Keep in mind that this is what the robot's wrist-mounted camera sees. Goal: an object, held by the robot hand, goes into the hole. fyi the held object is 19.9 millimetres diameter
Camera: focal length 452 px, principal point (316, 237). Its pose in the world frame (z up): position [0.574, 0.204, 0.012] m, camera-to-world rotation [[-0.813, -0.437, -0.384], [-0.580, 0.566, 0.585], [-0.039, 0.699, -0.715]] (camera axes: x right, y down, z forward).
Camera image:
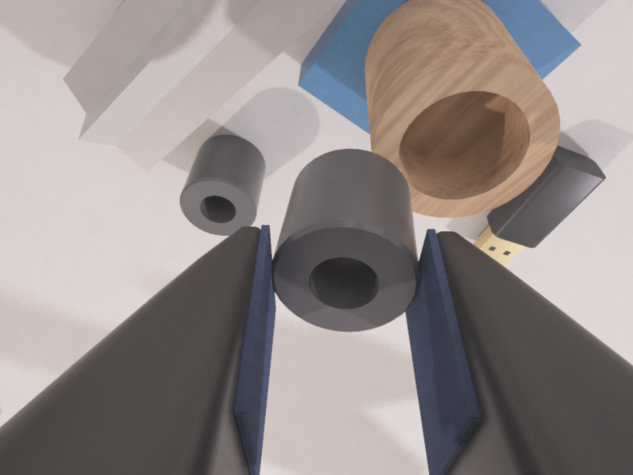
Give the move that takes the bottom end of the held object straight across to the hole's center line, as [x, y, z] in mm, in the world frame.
[-10.4, -16.3, 0.0]
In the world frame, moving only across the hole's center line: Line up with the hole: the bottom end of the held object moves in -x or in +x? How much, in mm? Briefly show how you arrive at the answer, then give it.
Move right ≈ 19.3 mm, along [-0.63, -0.78, 0.00]
Move away from the camera ≈ -2.2 mm, along [-0.78, 0.63, 0.00]
x: 19.3 × -0.63 + -2.2 × -0.78 = -10.4 mm
Answer: 10.4 mm -x
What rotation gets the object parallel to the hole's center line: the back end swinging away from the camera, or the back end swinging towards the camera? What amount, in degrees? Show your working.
Leading end at (350, 202)
10 mm back along its center line: (347, 239)
If it were straight, that would be at (351, 245)
The difference has a component of 6.6 px towards the camera
At about 4.81 px/mm, that's 6.6 / 4.81 = 1.4 mm
Its back end leans asin(1.4 / 10) = 8° that way, so its leading end points away from the camera
Answer: 8 degrees away
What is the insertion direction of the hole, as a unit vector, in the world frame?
[0.00, 0.00, -1.00]
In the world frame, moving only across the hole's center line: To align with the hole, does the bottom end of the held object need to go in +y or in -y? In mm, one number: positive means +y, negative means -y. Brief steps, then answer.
Move right ≈ 19.3 mm, along [-0.63, -0.78, 0.00]
Move away from the camera ≈ -2.2 mm, along [-0.78, 0.63, 0.00]
y: 19.3 × -0.78 + -2.2 × 0.63 = -16.4 mm
Answer: -16.4
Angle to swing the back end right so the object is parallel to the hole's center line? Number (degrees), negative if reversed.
2
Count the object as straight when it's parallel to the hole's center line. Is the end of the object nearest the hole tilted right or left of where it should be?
right
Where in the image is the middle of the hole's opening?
(462, 150)
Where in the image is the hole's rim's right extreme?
(529, 137)
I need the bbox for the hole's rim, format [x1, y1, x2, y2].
[398, 91, 530, 199]
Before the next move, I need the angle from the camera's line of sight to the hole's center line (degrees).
36
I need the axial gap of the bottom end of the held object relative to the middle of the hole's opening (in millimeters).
5.3
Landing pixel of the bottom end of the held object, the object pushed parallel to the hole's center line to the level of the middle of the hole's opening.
(349, 183)
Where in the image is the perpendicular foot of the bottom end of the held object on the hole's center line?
(469, 169)
